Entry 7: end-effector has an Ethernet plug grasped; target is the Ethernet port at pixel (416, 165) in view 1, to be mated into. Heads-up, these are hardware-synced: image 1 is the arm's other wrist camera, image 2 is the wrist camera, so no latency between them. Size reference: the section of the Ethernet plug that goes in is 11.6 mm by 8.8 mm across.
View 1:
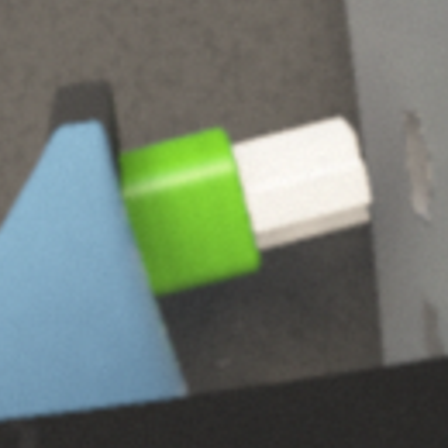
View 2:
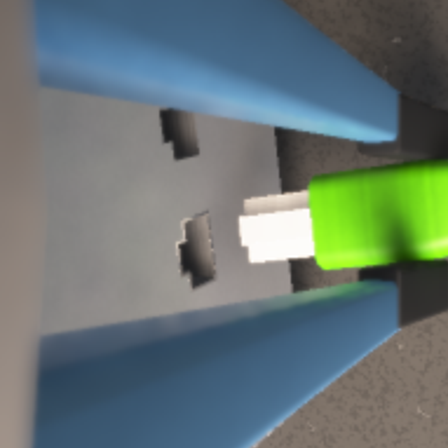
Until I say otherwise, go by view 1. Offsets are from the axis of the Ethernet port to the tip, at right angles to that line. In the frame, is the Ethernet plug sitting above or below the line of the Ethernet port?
Above
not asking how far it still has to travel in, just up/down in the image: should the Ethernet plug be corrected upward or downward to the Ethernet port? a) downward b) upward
a
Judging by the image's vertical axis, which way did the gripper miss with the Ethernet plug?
Up
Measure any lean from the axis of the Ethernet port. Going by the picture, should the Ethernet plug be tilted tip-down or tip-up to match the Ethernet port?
tip-down
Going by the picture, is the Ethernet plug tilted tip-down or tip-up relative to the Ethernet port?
tip-up
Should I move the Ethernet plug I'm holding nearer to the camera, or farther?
I should move it nearer.
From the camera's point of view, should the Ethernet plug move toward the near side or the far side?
Toward the near side.
